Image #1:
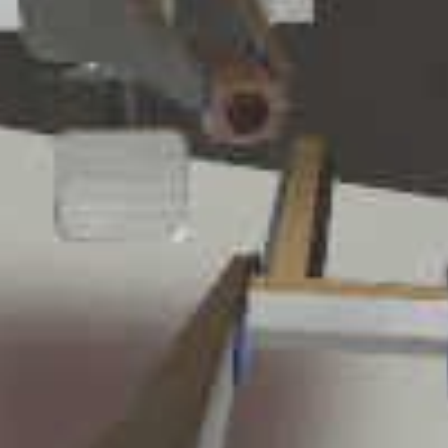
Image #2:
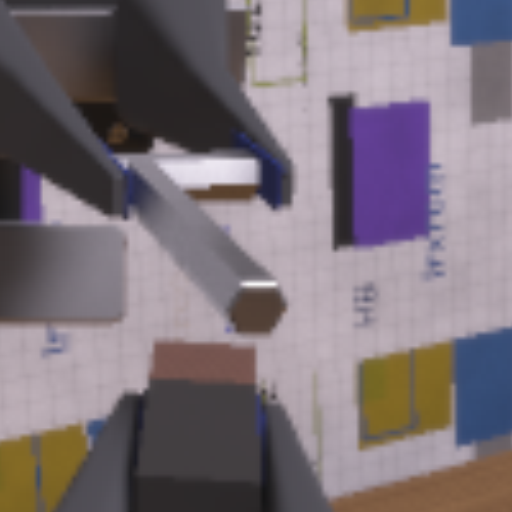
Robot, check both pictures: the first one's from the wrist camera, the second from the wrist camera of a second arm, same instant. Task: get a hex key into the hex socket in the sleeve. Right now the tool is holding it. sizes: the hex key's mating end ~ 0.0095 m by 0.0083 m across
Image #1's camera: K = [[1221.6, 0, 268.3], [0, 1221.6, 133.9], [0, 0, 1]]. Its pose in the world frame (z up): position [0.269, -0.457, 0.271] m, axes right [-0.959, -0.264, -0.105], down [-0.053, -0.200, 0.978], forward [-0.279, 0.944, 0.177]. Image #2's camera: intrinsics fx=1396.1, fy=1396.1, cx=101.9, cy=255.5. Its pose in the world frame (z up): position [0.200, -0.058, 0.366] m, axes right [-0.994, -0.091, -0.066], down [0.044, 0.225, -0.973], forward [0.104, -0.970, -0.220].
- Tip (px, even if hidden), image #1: (309,157)
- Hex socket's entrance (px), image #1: (247,112)
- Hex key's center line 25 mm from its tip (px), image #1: (301,208)
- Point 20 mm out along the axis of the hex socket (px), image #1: (274,143)
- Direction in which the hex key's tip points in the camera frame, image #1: [0.08, -0.31, 0.95]
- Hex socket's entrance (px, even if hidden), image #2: (202,383)
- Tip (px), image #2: (258,310)
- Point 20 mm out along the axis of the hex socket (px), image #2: (204,326)
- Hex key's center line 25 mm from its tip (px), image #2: (202,250)
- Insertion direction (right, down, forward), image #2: [-0.08, 0.32, -0.94]
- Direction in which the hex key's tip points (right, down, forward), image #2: [0.25, 0.34, -0.91]
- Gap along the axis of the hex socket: 18 mm
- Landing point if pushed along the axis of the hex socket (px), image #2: (261,360)
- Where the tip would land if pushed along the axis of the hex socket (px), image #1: (283,129)

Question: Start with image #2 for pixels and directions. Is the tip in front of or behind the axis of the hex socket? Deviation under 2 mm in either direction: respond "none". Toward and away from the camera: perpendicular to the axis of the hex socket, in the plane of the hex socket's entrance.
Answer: In front

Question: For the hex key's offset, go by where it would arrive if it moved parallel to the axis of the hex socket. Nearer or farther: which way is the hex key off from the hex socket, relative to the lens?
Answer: Nearer

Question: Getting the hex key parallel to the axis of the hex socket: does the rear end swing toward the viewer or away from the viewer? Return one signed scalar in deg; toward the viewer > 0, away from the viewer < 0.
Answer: -2.8

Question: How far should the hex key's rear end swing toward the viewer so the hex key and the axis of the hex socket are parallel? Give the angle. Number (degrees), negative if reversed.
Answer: -2.8

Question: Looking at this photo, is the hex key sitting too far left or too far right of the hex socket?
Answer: It's sitting too far right.

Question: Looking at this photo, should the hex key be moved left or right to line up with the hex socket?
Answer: It should be moved left.

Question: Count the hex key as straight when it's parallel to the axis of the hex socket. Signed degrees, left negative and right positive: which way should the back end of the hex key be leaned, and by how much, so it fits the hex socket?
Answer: +19.3°

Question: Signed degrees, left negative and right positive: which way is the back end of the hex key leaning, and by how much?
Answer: -19.3°

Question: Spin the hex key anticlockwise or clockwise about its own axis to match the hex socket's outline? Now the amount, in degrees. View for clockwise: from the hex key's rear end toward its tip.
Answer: 1.1° clockwise

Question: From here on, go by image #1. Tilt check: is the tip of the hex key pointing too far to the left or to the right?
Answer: right

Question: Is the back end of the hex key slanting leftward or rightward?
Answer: It slants leftward.
